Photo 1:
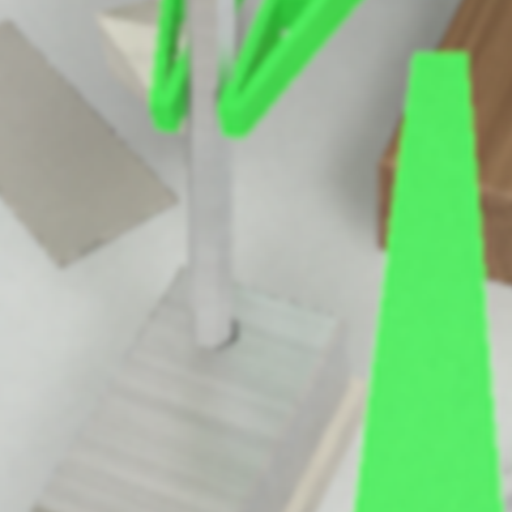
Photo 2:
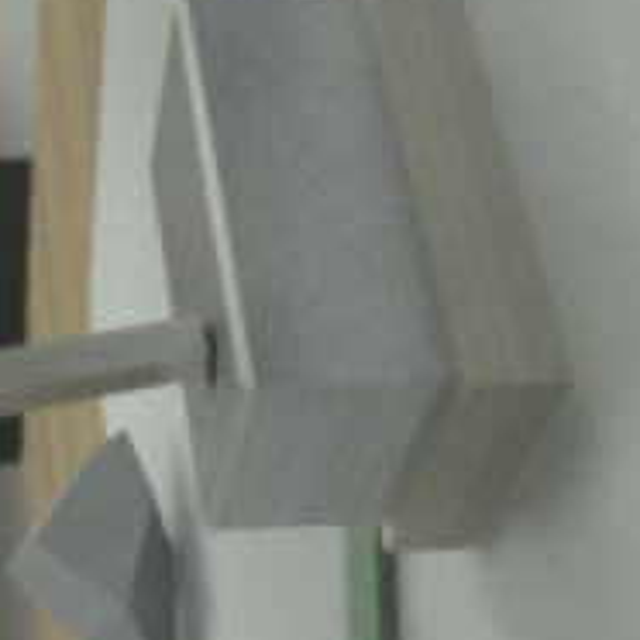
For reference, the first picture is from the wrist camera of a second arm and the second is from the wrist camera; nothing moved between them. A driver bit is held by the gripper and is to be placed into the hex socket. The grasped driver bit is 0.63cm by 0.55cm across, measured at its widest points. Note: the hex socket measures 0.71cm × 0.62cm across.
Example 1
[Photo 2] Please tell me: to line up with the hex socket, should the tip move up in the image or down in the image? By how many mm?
Down, 1.2 mm

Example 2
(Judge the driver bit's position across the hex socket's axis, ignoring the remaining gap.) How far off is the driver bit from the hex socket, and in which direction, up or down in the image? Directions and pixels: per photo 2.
1.2 mm up

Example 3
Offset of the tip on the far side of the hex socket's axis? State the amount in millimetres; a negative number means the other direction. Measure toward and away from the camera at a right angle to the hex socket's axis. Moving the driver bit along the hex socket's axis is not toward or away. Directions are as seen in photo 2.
+0.7

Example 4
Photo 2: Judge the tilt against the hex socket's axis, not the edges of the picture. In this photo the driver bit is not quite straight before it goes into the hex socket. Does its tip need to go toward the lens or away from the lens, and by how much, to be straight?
Toward the lens, 5°

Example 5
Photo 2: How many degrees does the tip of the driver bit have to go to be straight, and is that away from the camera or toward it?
5°, toward the camera

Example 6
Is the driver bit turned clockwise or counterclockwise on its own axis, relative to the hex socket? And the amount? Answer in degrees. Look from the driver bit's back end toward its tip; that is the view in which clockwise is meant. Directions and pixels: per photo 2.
Counterclockwise, 13°

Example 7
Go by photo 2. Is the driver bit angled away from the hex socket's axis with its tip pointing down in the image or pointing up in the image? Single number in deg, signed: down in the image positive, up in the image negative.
-8
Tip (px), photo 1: [211, 335]
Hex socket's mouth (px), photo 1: [216, 330]
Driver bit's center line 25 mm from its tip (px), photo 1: [209, 200]
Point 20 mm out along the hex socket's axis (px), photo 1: [205, 240]
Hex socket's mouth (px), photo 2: [210, 357]
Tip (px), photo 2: [202, 345]
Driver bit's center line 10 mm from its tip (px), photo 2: [98, 364]
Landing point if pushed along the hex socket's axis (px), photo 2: [208, 345]
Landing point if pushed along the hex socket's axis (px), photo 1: [211, 337]

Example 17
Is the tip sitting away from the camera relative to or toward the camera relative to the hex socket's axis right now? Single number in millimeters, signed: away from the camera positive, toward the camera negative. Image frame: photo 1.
-1.1

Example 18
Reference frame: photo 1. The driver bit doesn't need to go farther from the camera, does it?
Yes, it does.
